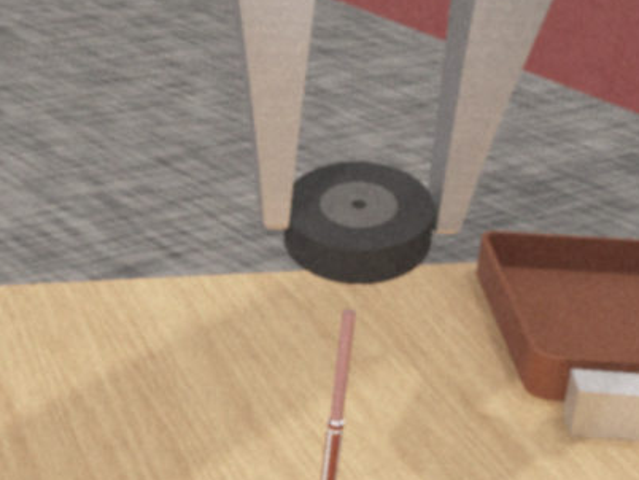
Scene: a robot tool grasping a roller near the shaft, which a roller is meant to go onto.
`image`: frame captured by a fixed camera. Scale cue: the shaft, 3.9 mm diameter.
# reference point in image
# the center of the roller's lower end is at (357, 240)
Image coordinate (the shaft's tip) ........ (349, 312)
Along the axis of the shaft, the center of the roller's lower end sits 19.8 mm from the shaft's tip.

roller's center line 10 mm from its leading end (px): (358, 211)
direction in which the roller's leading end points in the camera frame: [0.01, 0.74, 0.68]
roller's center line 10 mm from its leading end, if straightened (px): (361, 207)
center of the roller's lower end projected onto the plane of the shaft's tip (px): (349, 303)
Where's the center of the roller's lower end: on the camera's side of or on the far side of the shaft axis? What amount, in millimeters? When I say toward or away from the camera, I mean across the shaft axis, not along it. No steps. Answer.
5.8 mm to the far side
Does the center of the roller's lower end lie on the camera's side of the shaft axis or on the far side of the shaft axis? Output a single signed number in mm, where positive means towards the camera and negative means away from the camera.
-5.8
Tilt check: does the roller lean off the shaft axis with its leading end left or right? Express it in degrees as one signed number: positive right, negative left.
3
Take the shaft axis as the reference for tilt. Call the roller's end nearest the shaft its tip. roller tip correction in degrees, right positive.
-3
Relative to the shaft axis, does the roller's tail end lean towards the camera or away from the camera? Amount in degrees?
16° towards
